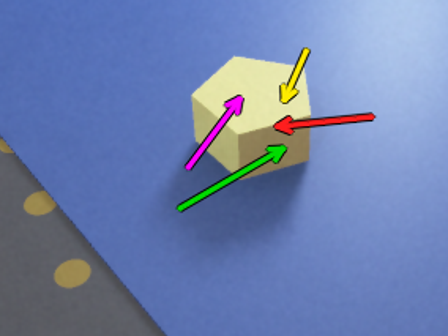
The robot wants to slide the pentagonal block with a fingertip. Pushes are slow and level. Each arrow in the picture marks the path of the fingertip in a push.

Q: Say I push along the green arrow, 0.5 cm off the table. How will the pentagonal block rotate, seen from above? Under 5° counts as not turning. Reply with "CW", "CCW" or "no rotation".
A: CCW
